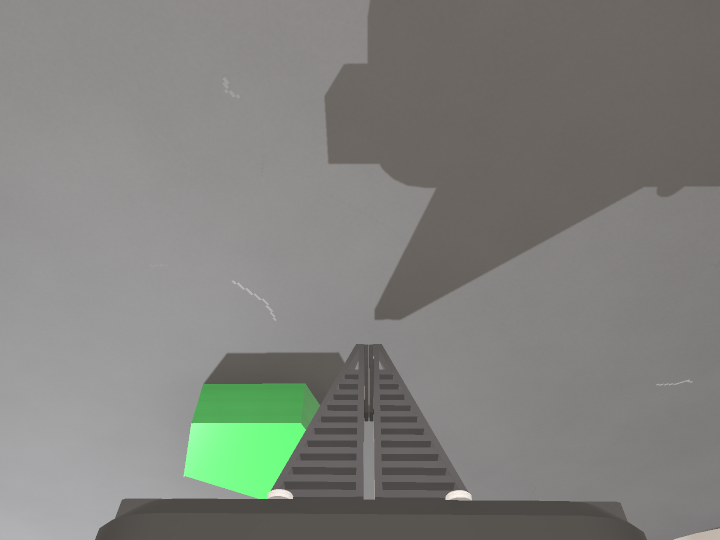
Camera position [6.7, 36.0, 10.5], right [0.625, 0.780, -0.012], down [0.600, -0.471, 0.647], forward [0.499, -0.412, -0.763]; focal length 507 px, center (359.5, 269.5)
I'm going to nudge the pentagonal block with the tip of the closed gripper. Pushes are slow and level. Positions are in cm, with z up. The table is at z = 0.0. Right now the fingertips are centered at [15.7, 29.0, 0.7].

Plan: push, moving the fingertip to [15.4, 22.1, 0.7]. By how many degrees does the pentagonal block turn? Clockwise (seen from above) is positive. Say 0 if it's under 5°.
-21

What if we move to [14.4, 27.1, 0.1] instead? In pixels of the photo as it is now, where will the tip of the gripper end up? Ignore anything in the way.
[292, 338]

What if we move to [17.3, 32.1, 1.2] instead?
[493, 347]

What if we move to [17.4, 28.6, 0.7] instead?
[391, 382]
